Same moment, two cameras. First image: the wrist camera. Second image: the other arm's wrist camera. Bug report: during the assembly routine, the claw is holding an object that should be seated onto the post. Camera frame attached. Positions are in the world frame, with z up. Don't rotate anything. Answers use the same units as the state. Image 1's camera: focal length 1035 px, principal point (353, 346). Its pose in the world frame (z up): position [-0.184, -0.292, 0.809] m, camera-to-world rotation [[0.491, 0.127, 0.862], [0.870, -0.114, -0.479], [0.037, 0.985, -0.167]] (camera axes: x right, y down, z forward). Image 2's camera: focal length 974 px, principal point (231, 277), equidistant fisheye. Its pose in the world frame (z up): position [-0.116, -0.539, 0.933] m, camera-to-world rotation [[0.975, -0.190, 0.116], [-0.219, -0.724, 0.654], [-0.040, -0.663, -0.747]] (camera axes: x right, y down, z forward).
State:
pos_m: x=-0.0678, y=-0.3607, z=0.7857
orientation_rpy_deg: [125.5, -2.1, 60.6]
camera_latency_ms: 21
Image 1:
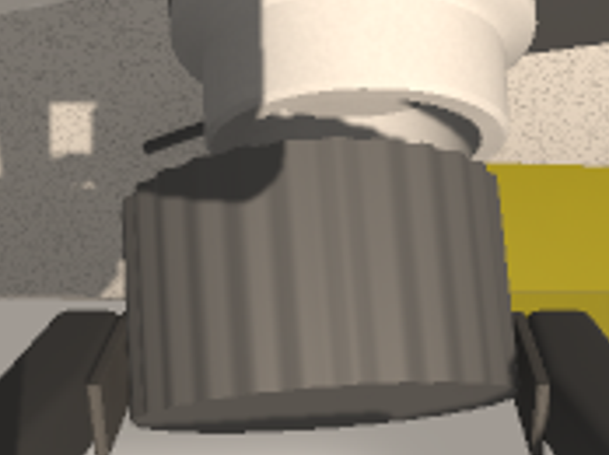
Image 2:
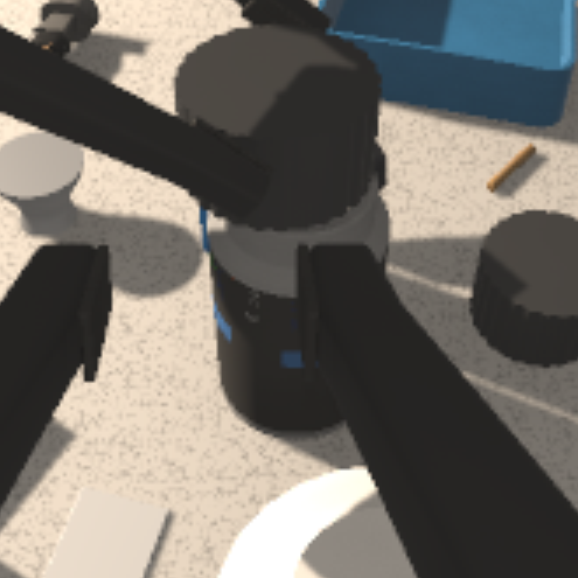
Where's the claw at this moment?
x=-0.0678, y=-0.3607, z=0.7857

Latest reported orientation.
[125.5, -2.1, 60.6]

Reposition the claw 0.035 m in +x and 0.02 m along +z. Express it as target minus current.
x=0.0350, y=0.0000, z=0.0200
